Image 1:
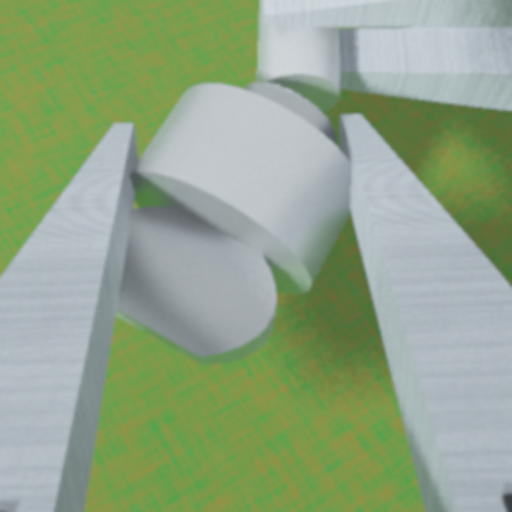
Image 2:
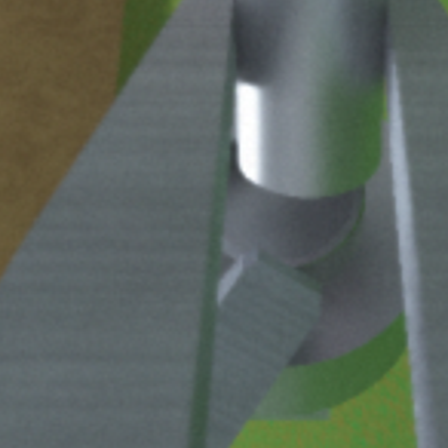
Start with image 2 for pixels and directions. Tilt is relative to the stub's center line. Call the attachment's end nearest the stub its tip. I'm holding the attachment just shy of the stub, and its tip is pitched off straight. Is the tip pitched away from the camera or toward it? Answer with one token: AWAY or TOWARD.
TOWARD

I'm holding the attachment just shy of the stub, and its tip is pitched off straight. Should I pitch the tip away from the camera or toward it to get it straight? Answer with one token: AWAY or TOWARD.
AWAY

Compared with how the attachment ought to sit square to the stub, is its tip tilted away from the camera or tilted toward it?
Toward it

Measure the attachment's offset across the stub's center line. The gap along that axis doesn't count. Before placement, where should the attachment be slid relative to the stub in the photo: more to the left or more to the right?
It should be slid more to the right.

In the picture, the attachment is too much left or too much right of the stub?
Too much left

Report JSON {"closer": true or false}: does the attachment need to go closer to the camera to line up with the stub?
{"closer": true}
